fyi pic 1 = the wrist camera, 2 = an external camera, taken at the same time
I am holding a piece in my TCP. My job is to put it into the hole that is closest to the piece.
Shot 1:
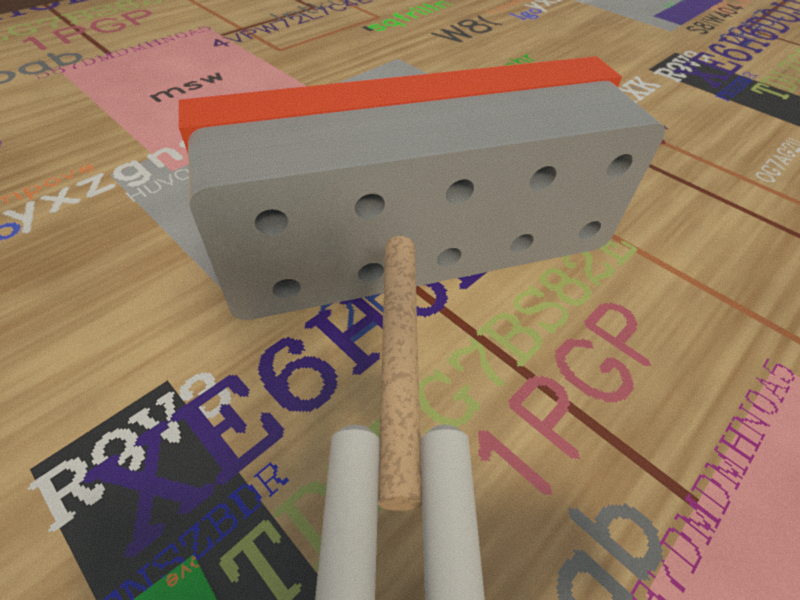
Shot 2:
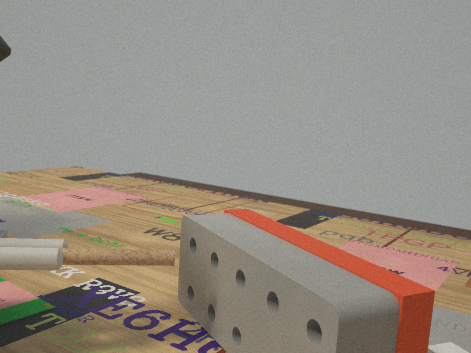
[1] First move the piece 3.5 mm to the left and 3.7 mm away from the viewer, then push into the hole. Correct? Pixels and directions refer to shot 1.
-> No. Swing the piece's rear end 16° to the right and 6° away from the viewer, pivoting on its tip. Then make that move, and guide it straight in.
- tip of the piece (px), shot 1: (399, 247)
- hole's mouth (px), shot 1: (369, 206)
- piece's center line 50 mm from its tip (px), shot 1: (399, 424)
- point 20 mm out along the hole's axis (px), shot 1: (388, 252)
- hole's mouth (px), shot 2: (214, 260)
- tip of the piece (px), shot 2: (174, 257)
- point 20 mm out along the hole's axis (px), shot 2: (178, 264)
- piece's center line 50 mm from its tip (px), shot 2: (69, 256)
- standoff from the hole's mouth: 23.4 mm
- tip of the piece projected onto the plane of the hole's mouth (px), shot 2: (216, 253)
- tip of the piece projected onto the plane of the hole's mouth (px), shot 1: (377, 193)
